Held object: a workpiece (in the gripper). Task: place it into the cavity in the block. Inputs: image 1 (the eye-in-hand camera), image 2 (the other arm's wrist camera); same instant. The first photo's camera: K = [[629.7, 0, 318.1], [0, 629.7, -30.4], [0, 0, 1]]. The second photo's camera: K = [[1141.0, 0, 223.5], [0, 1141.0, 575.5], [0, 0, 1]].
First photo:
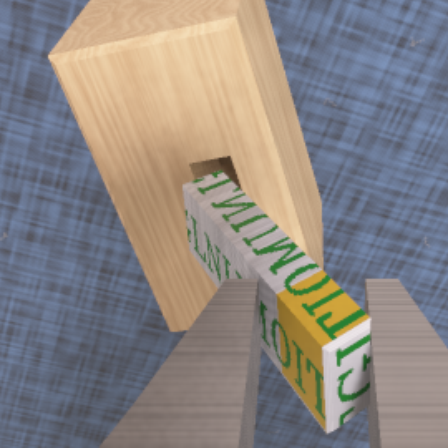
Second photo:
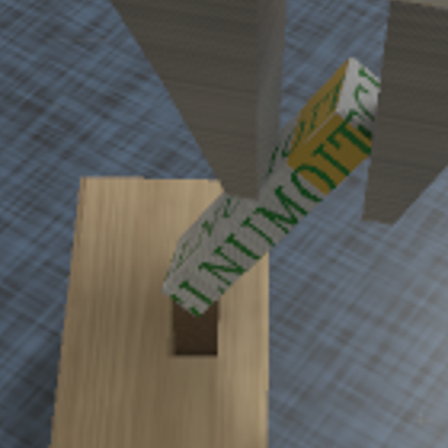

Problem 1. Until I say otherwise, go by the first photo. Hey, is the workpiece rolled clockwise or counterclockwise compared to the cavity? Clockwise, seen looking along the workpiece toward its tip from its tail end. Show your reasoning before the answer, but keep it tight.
Across its tip, its midline runs from [187, 214] to [219, 201]
Matched to the cavity, that would run from [188, 217] to [218, 198]
So it's rolled about 13° clockwise
Answer: clockwise
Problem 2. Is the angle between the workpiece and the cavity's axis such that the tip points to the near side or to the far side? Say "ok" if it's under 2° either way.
far side
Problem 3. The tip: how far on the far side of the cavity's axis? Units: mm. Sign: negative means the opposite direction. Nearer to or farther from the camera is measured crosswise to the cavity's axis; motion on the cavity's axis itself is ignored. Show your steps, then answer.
The first photo: tip at [203, 208], cavity at [219, 188]
The second photo: tip at [186, 279], cavity at [194, 323]
Let g be the gap along the axis, d the offset away from the first photo's camera, and s the offset to the right in the first photo
s ≈ -2.8 mm
In the first photo it looks 4.7 mm out along the axis: 0.67 g + 0.74 d + 0.01 s = 4.7
In the second photo it looks 8.8 mm out along the axis: 0.64 g - 0.68 d - 0.37 s = 8.8
Solving: g = 9.6 mm, d = -2.3 mm
Answer: -2.3
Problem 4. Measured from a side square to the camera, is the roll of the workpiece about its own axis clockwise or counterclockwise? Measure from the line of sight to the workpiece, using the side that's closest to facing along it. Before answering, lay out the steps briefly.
Across its tip, its midline runs from [187, 214] to [219, 201]
Square to the camera, that would run from [190, 220] to [216, 195]
So it's rolled about 28° clockwise
Answer: clockwise
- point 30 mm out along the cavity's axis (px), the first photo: [199, 294]
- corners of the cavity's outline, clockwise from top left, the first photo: [188, 163], [230, 155], [249, 211], [209, 219]
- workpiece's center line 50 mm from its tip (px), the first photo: [333, 357]
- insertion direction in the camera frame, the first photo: [-0.01, -0.38, 0.93]
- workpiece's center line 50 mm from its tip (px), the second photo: [347, 117]
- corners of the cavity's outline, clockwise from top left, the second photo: [171, 290], [219, 291], [217, 357], [167, 356]
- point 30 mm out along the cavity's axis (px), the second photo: [191, 218]
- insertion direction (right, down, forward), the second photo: [-0.01, 0.46, 0.89]
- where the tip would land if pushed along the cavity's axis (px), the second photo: [187, 310]
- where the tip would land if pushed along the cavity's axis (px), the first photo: [210, 178]
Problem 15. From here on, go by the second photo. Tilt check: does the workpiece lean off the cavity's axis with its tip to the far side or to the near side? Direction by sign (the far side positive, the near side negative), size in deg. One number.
2
